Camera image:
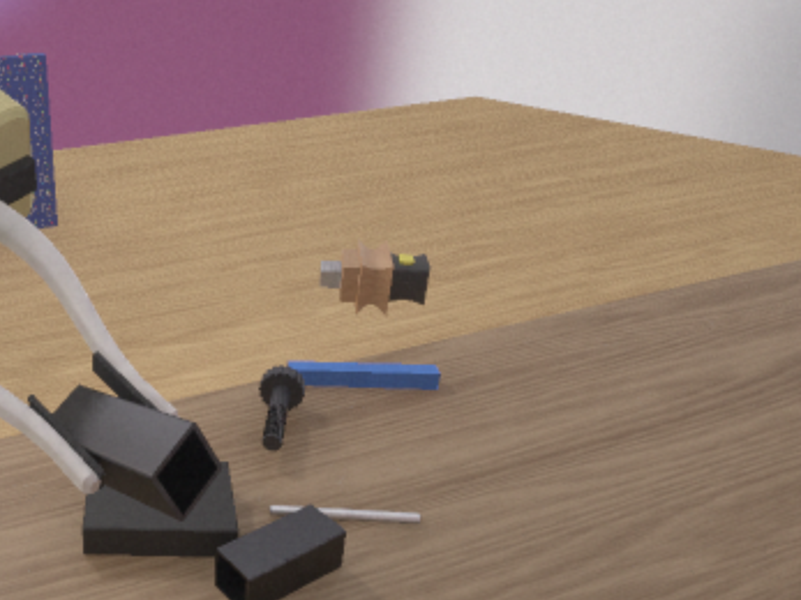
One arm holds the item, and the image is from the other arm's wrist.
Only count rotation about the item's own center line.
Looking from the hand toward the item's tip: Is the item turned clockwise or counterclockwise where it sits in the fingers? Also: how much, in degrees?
Clockwise, 13 degrees
